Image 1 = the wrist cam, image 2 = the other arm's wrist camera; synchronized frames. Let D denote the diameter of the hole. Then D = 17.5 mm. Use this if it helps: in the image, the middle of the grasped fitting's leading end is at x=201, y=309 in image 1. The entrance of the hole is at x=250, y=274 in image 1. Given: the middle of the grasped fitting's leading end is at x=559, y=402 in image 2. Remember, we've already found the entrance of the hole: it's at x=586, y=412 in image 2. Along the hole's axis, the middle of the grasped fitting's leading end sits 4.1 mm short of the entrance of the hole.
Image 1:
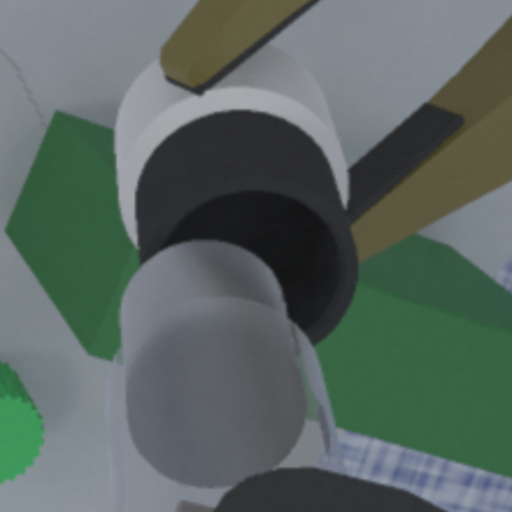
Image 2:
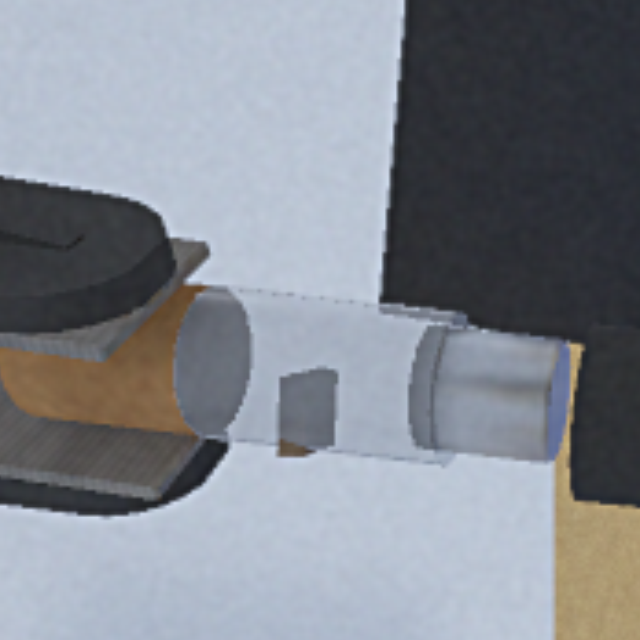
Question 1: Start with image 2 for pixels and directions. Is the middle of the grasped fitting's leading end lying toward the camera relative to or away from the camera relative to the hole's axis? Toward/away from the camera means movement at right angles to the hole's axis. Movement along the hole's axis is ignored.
away
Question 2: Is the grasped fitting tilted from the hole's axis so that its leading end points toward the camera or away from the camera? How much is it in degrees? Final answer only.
away, 1 deg
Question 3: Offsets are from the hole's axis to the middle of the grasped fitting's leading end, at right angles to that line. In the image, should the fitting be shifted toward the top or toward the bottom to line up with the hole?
Toward the bottom
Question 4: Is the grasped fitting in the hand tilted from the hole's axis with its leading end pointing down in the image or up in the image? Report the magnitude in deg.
down, 1 deg
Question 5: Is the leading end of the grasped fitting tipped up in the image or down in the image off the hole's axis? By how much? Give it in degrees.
down, 1 deg
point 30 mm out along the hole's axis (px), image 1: x=289, y=476
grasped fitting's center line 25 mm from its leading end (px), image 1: x=227, y=478
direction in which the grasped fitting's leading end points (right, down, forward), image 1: [-0.06, -0.31, 0.95]
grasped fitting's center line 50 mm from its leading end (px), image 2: x=151, y=354
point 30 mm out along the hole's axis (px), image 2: x=331, y=385
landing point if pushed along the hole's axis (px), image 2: x=592, y=405
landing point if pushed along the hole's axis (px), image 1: x=198, y=285
